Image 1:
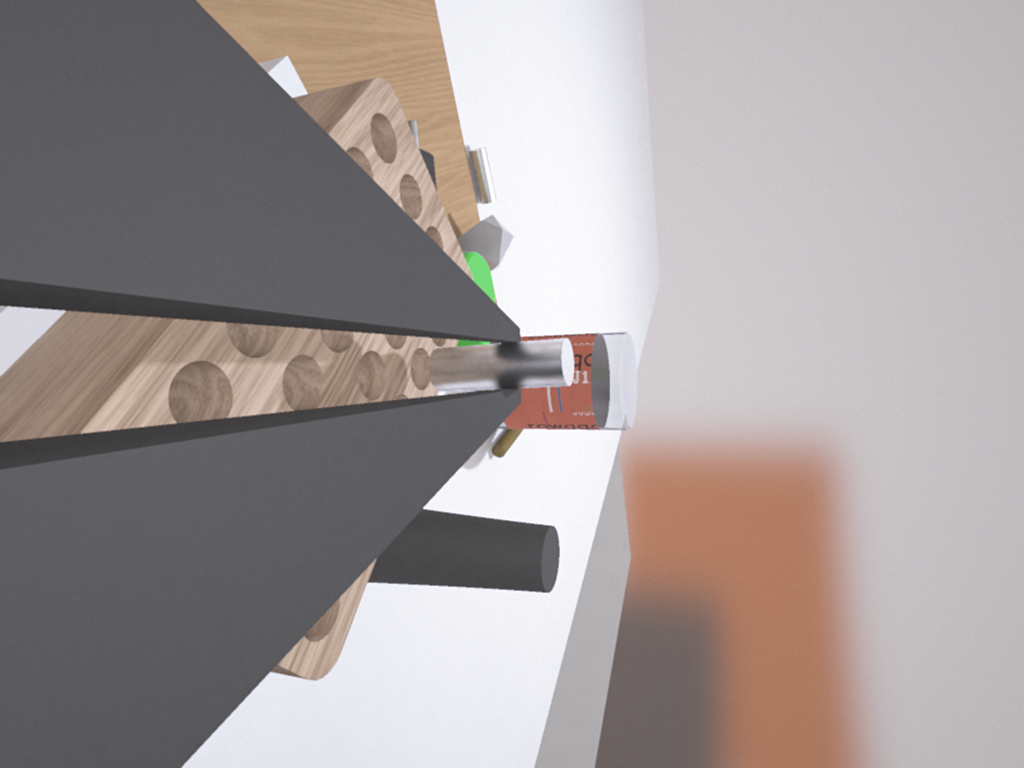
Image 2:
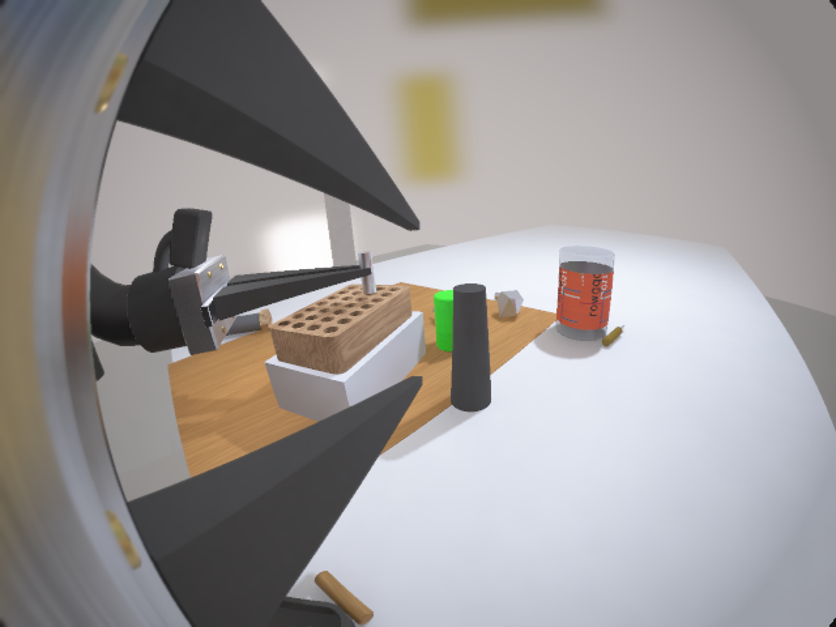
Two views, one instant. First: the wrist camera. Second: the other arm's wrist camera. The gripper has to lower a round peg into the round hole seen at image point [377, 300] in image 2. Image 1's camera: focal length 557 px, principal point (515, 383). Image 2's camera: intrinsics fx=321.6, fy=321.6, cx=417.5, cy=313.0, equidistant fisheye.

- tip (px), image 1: (439, 369)
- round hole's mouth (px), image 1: (421, 369)
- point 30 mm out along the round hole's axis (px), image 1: (528, 365)
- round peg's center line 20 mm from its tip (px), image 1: (514, 365)
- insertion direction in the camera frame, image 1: [-0.94, 0.02, 0.34]
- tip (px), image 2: (369, 292)
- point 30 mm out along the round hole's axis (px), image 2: (373, 265)
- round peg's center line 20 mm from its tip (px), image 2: (366, 268)
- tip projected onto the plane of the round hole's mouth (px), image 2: (370, 301)
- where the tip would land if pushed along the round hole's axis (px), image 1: (410, 370)
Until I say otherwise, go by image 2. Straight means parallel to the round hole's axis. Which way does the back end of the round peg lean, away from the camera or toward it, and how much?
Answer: Away from the camera, 2 degrees.
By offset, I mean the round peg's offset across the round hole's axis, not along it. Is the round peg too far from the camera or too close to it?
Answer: Too close to the camera, by 1 mm.
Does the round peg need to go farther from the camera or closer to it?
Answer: Farther from the camera, by 1 mm.
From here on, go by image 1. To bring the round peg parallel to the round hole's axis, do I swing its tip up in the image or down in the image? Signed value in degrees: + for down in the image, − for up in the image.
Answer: -2
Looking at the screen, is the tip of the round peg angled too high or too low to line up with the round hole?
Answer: Too low
